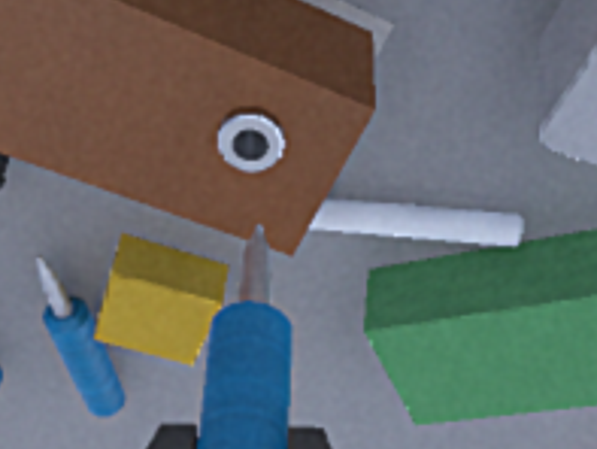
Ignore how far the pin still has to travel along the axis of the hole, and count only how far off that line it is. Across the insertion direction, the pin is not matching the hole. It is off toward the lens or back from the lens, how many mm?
Back from the lens, 3.1 mm.

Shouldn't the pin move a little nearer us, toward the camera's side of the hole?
Yes

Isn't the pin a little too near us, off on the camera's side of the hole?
No

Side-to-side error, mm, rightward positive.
2.5 mm
